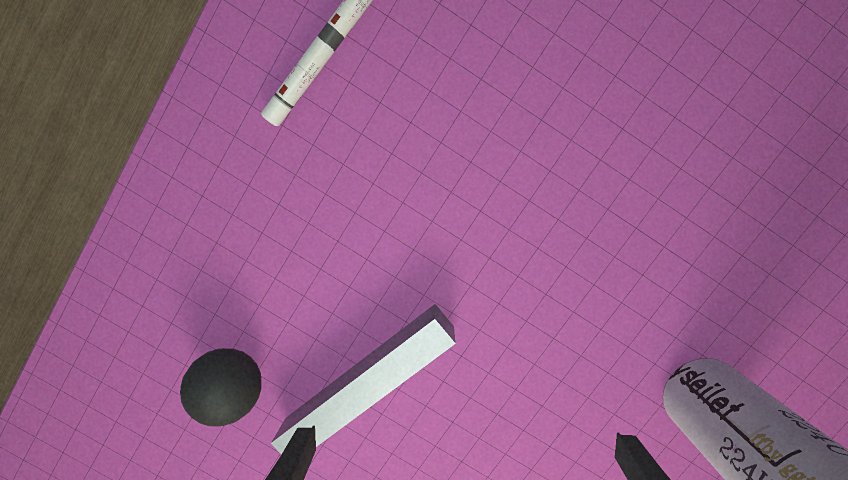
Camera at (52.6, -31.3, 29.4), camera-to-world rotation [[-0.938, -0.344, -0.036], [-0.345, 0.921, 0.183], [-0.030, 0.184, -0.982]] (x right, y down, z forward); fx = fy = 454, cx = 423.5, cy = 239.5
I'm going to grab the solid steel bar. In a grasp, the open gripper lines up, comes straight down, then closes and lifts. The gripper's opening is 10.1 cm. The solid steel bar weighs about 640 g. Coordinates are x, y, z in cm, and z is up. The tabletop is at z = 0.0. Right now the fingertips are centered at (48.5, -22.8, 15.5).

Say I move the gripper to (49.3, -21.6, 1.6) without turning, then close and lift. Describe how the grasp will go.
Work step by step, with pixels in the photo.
Open fingertips: (354, 316) and (512, 319)
Their height above the table: 1.6 cm
Way in: clear.
The fingers overlap it by 1.3 cm from their tips.
They meet a corner or a slope.
That's too steep for friction to hold.
Answer: It slips out as the fingers close.
